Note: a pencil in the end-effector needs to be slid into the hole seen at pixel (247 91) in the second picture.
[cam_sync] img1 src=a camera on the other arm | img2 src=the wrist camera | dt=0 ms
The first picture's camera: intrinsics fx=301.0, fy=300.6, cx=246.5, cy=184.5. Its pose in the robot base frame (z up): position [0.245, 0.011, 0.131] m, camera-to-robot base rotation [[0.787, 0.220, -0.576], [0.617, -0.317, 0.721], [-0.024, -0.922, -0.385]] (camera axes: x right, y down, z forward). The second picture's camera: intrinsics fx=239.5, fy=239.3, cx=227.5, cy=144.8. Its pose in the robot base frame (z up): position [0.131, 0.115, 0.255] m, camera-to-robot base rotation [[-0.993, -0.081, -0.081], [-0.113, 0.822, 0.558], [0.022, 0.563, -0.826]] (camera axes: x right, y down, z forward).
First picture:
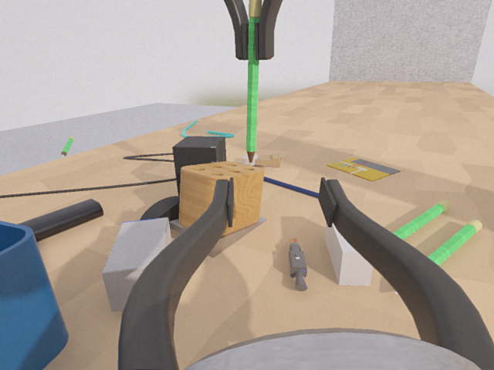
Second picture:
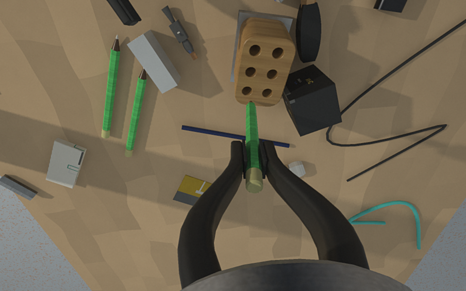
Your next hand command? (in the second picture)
Tilt the pencil's tail end 14 deg away from the camera, pivoting on its leading end. Shift the pencil 2.4 mm left and 10.1 mm toward the camera. Then guide it straight in.
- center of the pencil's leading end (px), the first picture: [250, 165]
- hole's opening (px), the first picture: [248, 169]
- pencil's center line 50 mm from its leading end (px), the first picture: [252, 107]
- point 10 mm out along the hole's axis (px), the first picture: [249, 157]
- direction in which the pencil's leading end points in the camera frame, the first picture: [-0.02, 0.88, 0.47]
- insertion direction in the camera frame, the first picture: [-0.09, 0.97, 0.24]
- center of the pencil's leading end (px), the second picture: [250, 100]
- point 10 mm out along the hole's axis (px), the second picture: [247, 97]
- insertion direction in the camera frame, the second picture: [0.00, -0.71, 0.71]
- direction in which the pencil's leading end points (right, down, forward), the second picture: [0.07, -0.52, 0.85]
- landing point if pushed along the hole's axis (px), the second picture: [250, 100]
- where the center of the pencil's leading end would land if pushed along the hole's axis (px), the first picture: [250, 166]

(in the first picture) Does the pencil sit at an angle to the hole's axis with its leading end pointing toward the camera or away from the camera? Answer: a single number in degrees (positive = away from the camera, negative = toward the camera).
14

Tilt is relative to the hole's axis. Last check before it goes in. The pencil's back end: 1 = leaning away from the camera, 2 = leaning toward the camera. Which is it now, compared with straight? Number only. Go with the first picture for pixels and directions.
2
